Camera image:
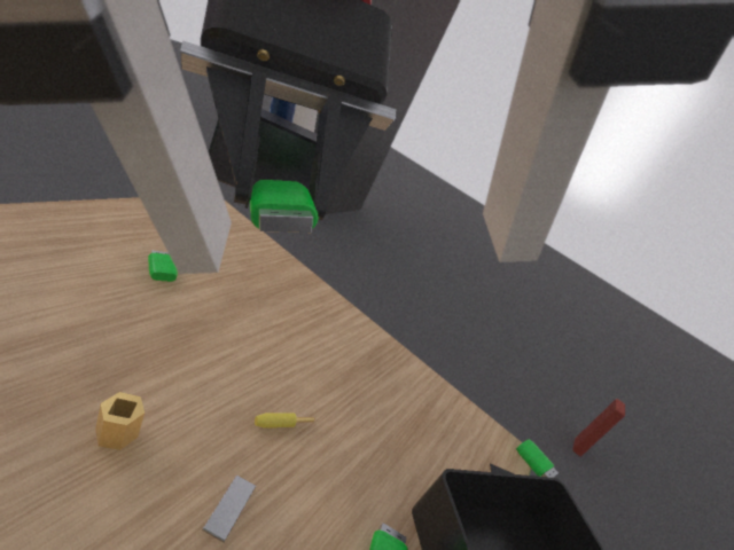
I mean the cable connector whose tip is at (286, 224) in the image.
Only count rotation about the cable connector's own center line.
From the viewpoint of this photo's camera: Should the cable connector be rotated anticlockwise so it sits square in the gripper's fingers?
No
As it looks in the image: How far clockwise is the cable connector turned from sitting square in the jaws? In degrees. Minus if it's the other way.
-10
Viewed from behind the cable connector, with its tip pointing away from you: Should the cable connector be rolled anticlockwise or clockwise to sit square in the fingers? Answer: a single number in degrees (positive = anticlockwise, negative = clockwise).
10
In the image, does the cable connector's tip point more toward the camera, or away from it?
Toward
